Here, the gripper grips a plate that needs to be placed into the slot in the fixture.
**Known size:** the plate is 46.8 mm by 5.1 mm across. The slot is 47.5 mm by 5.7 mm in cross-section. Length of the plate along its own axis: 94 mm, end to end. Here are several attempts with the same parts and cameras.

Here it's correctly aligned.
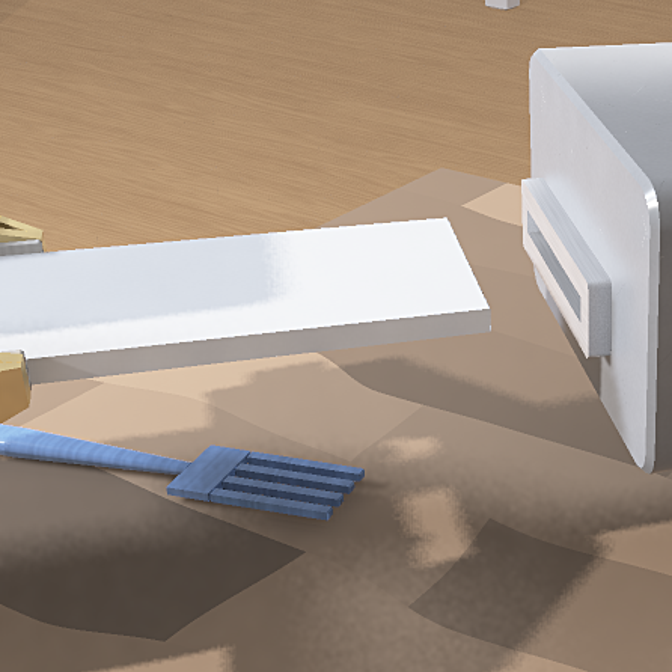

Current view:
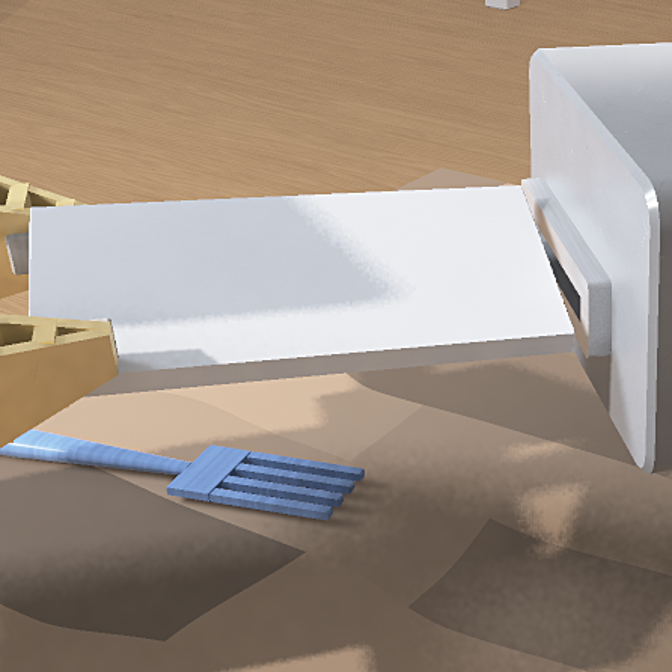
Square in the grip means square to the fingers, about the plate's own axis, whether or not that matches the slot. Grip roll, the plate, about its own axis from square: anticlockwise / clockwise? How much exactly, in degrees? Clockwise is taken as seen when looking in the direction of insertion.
16.8° clockwise
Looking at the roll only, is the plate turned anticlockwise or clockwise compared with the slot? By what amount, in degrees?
16.8° clockwise
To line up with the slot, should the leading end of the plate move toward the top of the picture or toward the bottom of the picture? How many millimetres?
0 mm
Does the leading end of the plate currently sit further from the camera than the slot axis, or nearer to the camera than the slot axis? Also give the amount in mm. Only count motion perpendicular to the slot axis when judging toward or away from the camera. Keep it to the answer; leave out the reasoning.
7 mm nearer
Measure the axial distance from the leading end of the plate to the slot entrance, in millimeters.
3

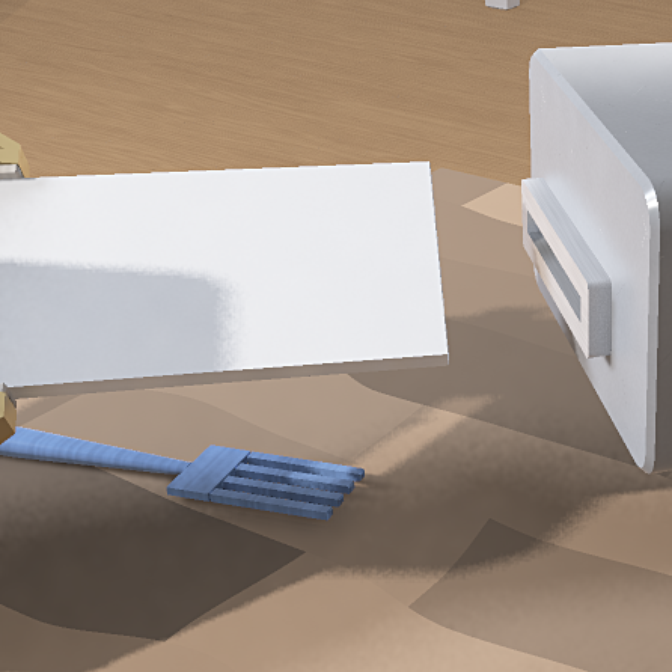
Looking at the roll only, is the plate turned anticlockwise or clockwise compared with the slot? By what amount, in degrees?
34.7° clockwise
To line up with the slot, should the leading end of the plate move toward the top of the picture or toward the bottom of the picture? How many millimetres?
3 mm down
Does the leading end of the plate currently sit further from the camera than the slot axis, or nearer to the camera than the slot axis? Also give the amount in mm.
6 mm further
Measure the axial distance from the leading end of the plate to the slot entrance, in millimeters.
22

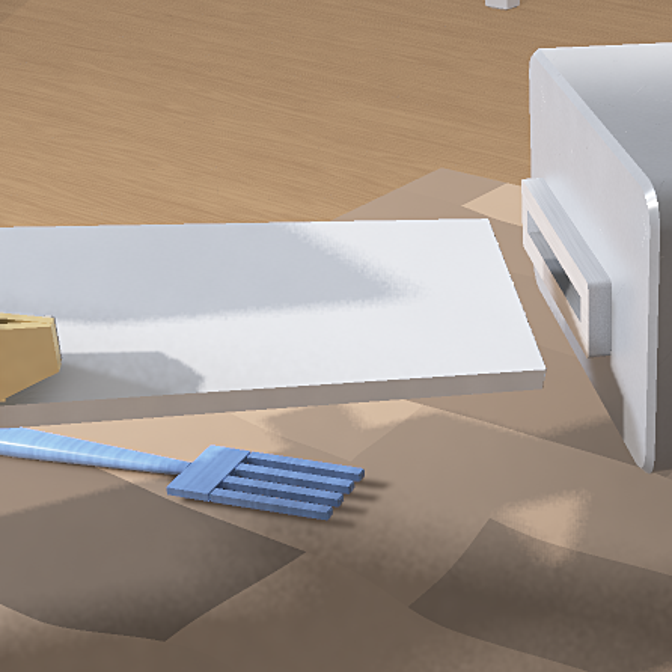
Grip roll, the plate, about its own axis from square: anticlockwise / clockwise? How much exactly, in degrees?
25.0° clockwise
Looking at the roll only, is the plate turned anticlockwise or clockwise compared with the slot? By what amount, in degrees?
15.2° clockwise
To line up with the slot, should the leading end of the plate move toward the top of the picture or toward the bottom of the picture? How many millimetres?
7 mm up
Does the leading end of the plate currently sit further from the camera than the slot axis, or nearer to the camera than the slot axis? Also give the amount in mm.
14 mm nearer
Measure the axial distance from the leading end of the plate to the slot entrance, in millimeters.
11

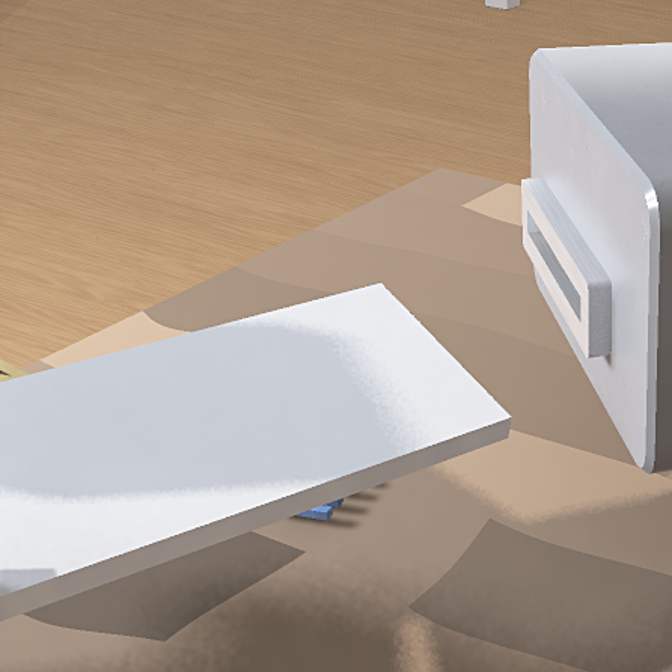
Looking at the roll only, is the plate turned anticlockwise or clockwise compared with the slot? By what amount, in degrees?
12.0° clockwise
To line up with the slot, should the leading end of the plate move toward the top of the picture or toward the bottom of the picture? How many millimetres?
16 mm up
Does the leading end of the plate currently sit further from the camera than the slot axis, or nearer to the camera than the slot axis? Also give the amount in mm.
17 mm nearer
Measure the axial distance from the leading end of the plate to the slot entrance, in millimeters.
27

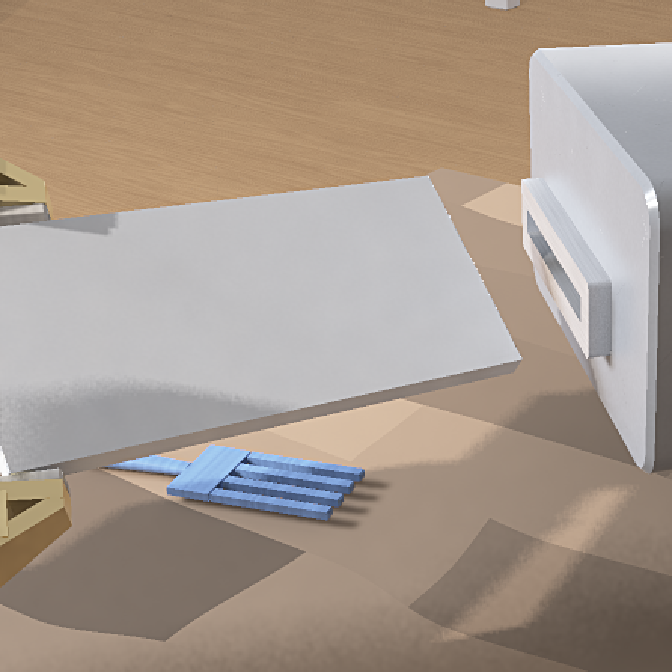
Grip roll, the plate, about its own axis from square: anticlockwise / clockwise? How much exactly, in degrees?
1.9° anticlockwise
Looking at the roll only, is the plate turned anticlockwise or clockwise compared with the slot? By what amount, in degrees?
33.1° clockwise
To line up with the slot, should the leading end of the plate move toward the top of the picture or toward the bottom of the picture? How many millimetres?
0 mm
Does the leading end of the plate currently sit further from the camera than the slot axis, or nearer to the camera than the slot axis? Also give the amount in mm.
0 mm
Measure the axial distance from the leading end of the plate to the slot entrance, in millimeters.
17

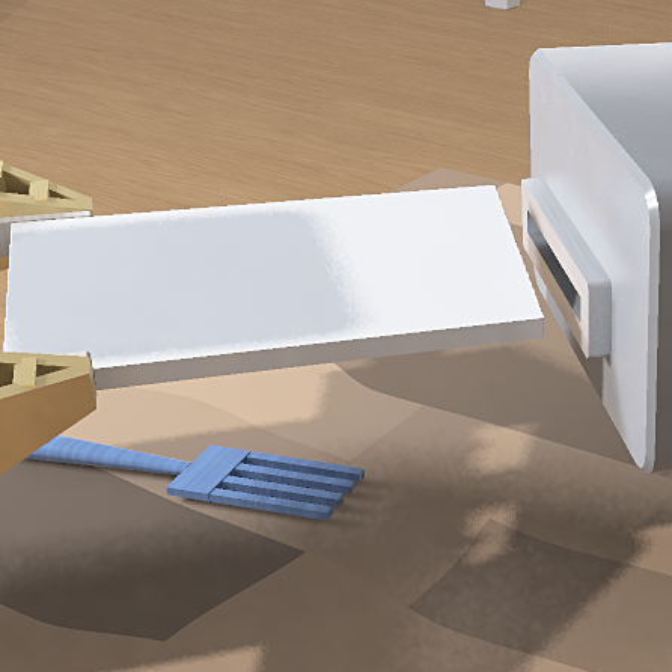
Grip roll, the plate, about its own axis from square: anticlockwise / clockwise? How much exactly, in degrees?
4.7° clockwise
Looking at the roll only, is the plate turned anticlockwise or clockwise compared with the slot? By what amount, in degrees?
12.8° clockwise
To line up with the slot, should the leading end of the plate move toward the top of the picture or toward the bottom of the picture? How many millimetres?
2 mm down
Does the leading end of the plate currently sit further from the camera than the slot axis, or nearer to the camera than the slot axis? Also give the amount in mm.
2 mm nearer
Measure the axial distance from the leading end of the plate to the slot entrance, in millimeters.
8

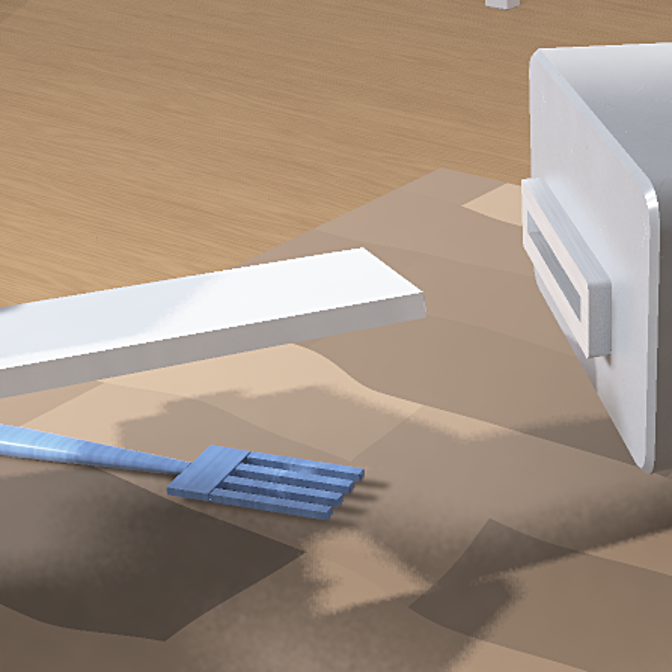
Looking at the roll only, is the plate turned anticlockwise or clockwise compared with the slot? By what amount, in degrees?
11.5° anticlockwise
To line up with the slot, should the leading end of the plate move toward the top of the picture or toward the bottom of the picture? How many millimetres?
0 mm
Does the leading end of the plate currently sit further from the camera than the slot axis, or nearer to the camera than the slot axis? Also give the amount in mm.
3 mm further
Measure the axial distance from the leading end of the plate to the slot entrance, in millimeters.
32
